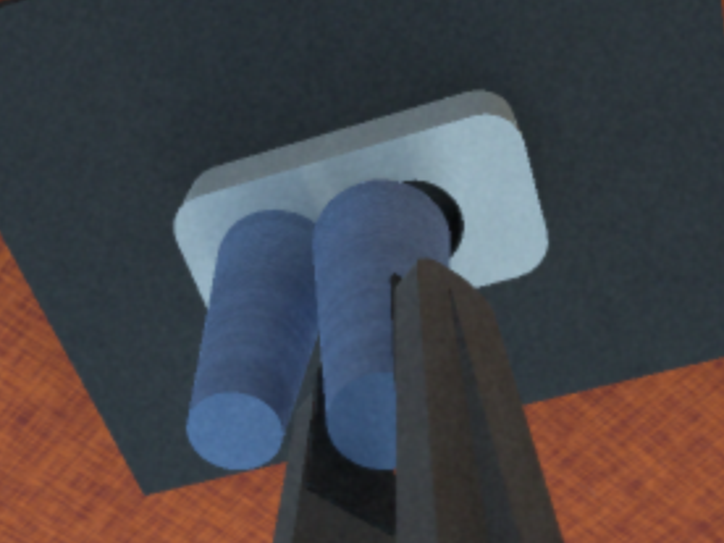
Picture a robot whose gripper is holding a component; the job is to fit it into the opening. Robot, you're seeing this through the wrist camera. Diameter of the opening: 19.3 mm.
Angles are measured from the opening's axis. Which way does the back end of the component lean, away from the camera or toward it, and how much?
Toward the camera, 2 degrees.
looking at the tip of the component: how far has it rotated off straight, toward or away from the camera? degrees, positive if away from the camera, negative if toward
+2°
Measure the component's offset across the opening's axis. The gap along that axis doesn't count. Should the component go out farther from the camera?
Yes
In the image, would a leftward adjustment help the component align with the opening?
No
